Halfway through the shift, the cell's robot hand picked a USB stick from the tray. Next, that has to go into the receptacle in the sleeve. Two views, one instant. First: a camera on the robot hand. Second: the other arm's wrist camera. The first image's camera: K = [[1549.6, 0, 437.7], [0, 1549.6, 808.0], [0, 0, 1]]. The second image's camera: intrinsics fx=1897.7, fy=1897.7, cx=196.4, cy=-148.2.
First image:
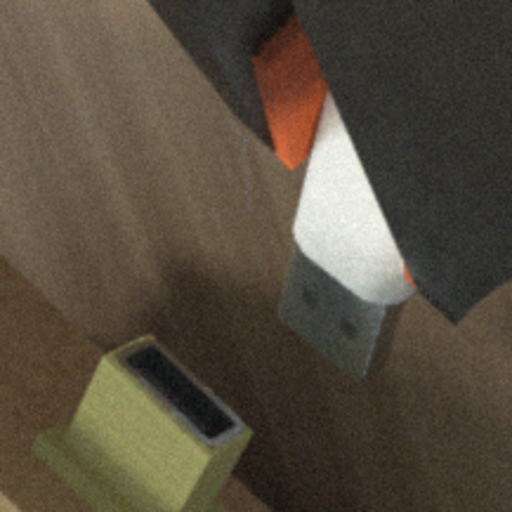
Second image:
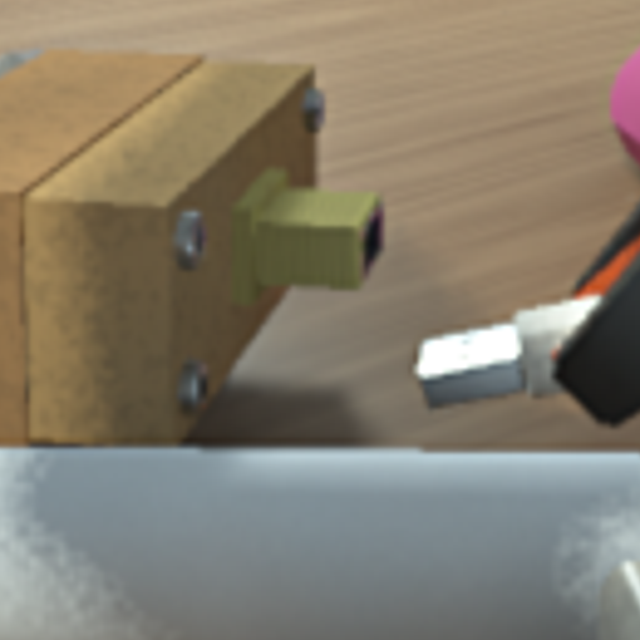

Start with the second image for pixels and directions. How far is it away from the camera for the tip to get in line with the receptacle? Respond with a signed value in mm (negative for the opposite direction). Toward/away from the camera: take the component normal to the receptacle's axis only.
+1.5

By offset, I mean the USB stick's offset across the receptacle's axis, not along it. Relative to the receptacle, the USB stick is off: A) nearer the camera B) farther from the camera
A

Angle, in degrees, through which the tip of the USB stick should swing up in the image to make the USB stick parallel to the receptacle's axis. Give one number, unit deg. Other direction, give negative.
+16

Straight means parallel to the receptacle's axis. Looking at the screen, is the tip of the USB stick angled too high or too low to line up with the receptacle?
Too low

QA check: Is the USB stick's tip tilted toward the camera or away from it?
The tip is tilted 2° toward the camera.

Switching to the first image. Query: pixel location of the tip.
(330, 342)

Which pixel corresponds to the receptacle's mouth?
(180, 392)

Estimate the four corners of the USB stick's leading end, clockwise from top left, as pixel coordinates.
(275, 318), (302, 299), (385, 366), (360, 386)

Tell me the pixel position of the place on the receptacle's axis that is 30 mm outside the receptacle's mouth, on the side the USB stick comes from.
(302, 162)

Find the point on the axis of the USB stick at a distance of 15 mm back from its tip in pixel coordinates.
(361, 236)

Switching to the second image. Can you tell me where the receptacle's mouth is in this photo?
(372, 241)

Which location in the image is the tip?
(425, 376)

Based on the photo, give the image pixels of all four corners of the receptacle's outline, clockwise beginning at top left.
(381, 207), (381, 246), (362, 276), (362, 236)

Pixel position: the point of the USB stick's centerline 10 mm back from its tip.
(506, 359)

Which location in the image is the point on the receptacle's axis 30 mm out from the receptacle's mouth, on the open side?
(616, 256)

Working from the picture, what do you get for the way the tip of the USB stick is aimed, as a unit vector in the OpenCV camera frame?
[-0.95, 0.25, 0.18]

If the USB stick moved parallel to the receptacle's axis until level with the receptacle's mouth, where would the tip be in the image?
(363, 370)

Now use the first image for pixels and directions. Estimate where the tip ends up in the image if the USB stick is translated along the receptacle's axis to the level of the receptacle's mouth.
(300, 392)
